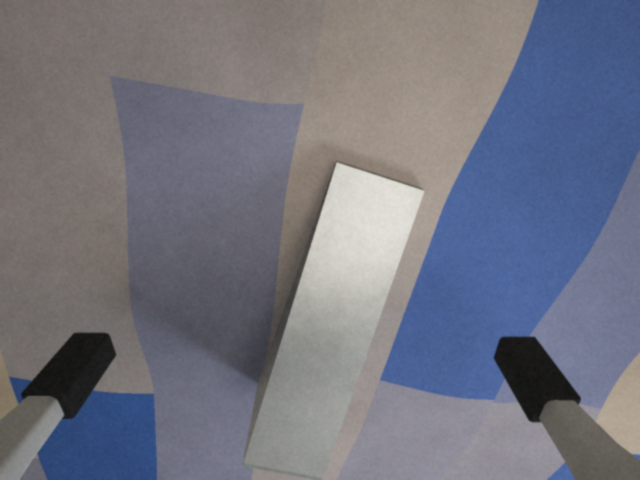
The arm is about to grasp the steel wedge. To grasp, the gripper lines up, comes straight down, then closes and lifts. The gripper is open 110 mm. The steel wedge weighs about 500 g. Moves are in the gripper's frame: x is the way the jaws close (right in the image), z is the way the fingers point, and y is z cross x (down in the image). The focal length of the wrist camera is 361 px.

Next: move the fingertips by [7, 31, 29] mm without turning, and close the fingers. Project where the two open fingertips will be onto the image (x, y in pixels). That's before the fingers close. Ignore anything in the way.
[188, 351] and [464, 353]

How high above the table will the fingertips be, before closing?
7 mm

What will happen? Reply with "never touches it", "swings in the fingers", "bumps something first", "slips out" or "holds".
holds

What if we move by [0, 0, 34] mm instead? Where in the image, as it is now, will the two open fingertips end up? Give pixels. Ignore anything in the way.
[161, 278] and [457, 281]

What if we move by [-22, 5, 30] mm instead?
[99, 295] and [399, 298]

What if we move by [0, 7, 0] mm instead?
[120, 361] and [490, 364]
